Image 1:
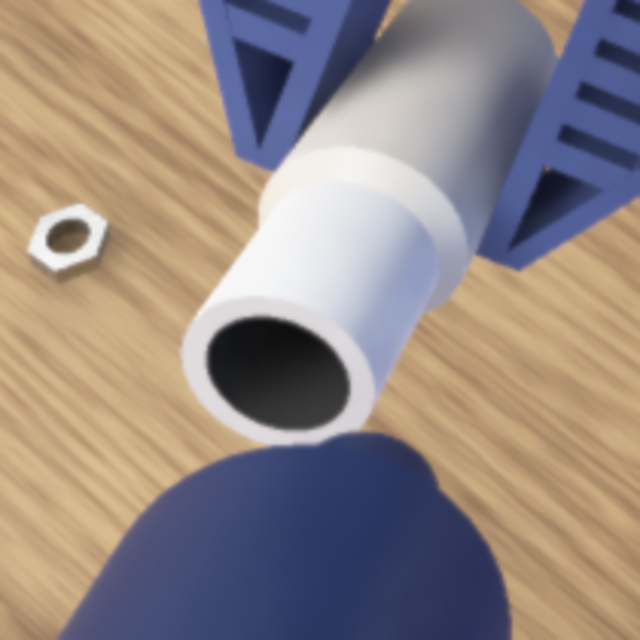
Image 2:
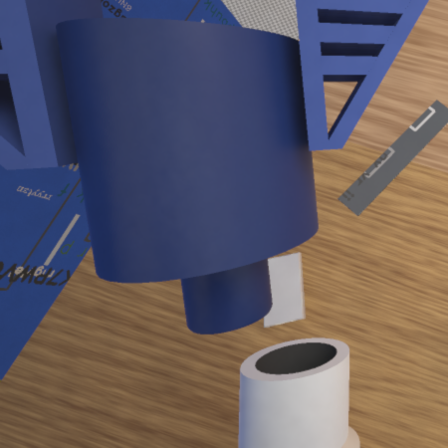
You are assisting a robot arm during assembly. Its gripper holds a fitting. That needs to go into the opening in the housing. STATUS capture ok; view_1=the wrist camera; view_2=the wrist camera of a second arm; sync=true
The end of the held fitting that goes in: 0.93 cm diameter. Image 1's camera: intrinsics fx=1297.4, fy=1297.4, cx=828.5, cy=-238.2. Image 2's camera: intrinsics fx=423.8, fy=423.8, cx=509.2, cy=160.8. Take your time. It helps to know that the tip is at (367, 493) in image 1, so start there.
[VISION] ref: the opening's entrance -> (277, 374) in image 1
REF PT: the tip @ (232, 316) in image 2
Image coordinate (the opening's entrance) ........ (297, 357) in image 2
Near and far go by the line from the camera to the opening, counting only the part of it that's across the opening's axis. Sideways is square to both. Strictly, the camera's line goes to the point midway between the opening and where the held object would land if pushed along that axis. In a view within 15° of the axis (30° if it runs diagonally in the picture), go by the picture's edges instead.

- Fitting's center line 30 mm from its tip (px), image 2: (203, 82)
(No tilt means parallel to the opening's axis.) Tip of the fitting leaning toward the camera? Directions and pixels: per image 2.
No
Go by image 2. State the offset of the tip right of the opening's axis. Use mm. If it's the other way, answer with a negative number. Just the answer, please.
-7.5
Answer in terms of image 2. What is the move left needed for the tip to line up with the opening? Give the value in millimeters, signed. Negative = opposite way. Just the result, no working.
-7.5
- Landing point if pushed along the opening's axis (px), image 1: (402, 420)
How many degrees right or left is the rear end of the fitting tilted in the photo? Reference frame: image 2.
6° left.
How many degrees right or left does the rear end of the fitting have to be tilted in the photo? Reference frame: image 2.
6° right.
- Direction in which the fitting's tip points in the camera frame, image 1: [-0.01, -0.23, 0.97]
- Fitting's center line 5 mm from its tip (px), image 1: (337, 562)
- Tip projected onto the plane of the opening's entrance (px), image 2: (231, 358)
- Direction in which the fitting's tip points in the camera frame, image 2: [0.03, 0.99, 0.13]
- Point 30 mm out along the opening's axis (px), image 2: (302, 128)
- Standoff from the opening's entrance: 5.4 mm
